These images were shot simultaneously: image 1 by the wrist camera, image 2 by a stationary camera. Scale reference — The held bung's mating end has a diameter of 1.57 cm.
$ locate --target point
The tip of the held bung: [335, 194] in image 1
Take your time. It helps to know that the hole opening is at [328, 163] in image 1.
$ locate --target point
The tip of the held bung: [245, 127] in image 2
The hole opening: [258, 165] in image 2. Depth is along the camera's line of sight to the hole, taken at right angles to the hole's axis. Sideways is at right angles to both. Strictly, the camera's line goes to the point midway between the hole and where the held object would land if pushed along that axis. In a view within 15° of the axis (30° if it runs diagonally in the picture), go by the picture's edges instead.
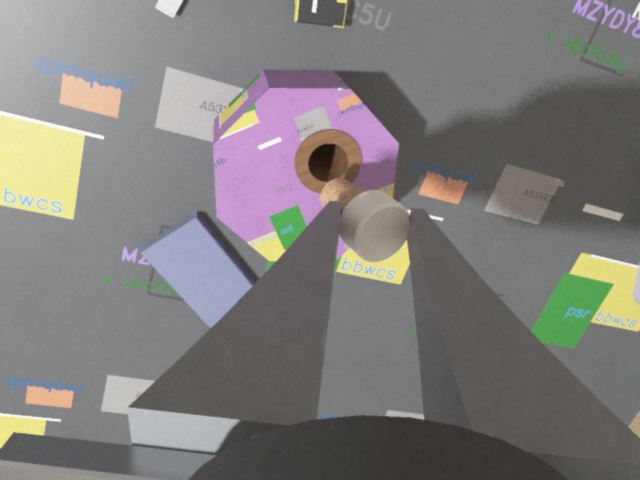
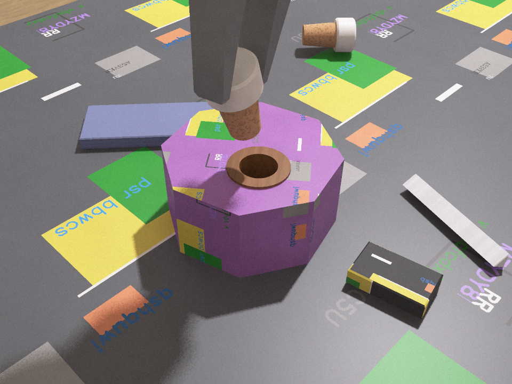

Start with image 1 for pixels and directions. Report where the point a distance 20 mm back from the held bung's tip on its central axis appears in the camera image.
[363, 217]
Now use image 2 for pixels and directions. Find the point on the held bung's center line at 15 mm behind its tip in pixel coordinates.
[237, 102]
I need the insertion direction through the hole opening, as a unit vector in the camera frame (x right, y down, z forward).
[-0.01, 0.75, 0.66]
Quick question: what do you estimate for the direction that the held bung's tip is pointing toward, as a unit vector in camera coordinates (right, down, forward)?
[0.17, 0.54, 0.82]
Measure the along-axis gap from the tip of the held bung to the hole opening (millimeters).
17.0
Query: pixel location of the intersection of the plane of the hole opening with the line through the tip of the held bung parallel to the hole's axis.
[245, 161]
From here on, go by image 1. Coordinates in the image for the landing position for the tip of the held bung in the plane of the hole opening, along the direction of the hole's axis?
[327, 177]
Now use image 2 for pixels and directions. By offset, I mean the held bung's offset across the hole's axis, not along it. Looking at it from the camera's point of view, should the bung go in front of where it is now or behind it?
front
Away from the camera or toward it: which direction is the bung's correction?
Toward the camera.
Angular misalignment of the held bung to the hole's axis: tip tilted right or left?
Right
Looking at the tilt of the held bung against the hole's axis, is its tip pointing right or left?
Right
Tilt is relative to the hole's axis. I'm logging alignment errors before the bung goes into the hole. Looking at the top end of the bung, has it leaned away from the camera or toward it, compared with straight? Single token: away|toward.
toward
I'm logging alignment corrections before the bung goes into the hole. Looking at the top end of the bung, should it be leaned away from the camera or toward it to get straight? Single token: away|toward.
away
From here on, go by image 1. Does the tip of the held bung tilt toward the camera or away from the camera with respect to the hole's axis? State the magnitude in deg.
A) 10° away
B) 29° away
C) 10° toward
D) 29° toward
C
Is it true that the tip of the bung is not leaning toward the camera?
No
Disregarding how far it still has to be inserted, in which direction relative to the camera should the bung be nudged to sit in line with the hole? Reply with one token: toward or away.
toward
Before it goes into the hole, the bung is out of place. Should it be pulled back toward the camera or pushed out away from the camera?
Pulled back
